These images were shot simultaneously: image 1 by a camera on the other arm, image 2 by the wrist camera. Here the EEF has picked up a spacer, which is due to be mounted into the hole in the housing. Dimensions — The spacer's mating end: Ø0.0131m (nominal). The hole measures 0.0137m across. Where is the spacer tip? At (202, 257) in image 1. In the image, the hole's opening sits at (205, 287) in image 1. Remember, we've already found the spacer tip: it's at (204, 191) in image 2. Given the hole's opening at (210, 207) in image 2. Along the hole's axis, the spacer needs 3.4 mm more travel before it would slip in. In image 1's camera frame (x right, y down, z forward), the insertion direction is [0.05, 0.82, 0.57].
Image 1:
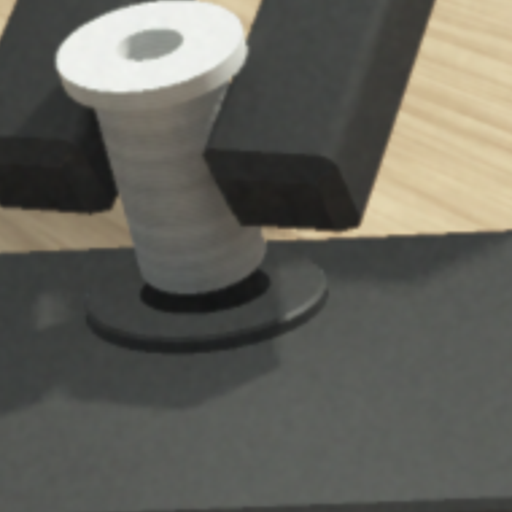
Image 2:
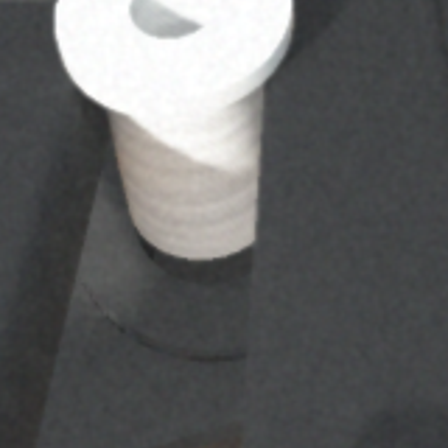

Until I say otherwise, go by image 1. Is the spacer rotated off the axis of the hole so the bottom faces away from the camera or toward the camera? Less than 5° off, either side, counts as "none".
Away
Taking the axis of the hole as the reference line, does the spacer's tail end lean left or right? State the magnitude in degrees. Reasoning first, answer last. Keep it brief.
Bottom at (202, 257)
20 mm back along its center line: (158, 77)
If it were straight, that would be at (173, 61)
The difference has a component of 17.6 px left
At about 10.46 px/mm, that's 17.6 / 10.46 = 1.7 mm
Its tail end leans asin(1.7 / 20) = 5° that way, so its bottom points right
Answer: 5° left
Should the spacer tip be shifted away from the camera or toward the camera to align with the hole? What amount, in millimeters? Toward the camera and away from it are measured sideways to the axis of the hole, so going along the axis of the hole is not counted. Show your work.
Image 1: bottom at (202, 257), hole at (205, 287)
Image 2: bottom at (204, 191), hole at (210, 207)
Let g be the gap along the axis, d the offset away from image 1's camera, and s the offset to the right in image 1
s ≈ 0.2 mm
In image 1 it looks 3.1 mm out along the axis: 0.93 g + 0.37 d = 3.1
In image 2 it looks 1.4 mm out along the axis: 0.4 g - 0.88 d - 0.24 s = 1.4
Solving: g = 3.4 mm, d = -0.1 mm
Answer: 0.1 mm away
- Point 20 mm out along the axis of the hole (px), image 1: (176, 95)
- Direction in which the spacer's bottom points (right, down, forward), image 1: [0.10, 0.70, 0.71]
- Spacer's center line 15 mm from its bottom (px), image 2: (184, 78)
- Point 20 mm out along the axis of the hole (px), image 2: (186, 100)
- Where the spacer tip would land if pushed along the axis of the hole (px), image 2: (207, 207)
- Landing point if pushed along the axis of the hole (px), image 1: (207, 287)
